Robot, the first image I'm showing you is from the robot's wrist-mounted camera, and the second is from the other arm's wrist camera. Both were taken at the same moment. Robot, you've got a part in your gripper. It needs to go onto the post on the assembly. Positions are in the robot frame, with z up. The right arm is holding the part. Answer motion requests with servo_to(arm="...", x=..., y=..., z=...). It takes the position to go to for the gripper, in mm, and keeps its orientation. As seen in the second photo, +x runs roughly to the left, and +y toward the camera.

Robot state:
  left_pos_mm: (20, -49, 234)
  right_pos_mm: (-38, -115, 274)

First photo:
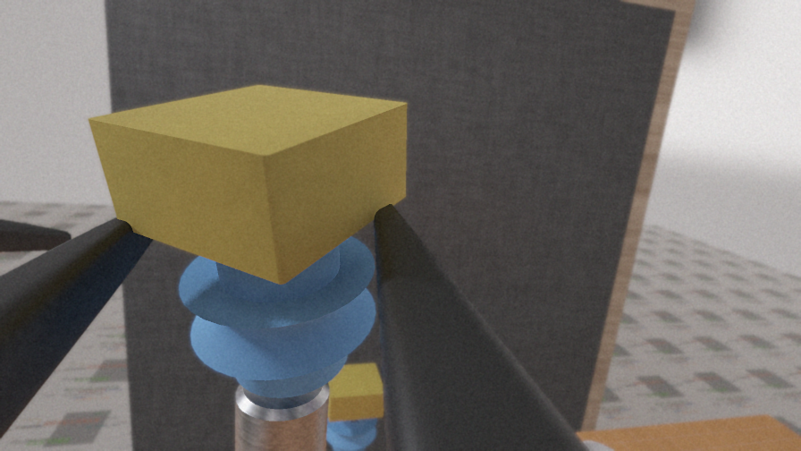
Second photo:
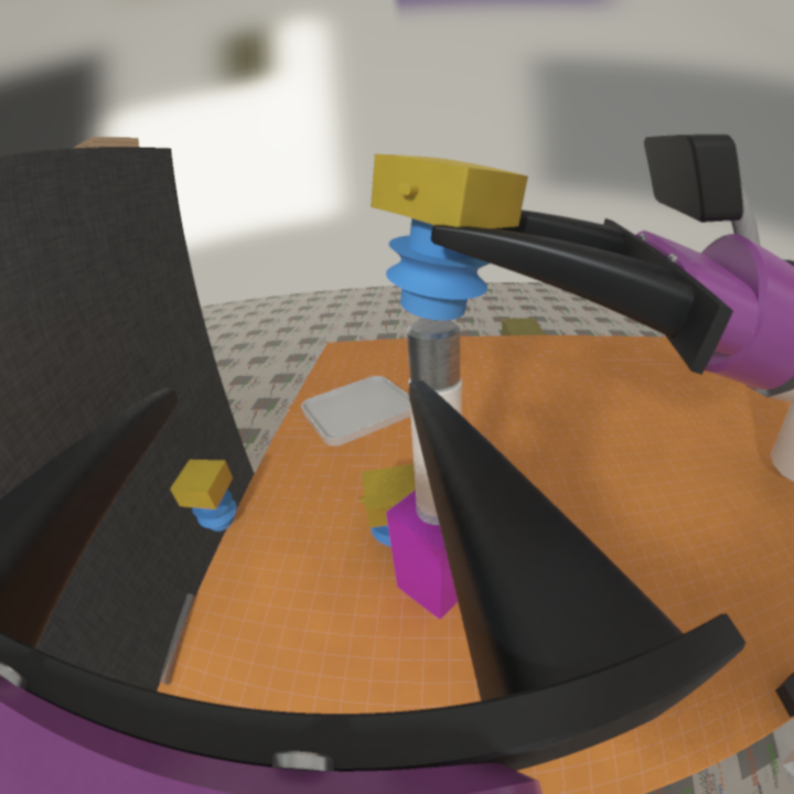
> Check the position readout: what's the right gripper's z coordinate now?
274 mm
